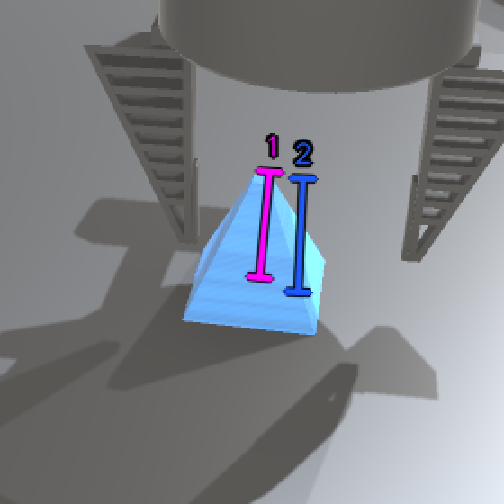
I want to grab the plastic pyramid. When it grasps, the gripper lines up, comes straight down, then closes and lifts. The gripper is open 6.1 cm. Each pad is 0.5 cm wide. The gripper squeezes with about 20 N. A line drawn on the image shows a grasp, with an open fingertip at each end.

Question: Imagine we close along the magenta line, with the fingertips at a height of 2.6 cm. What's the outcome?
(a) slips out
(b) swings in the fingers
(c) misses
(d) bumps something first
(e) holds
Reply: e
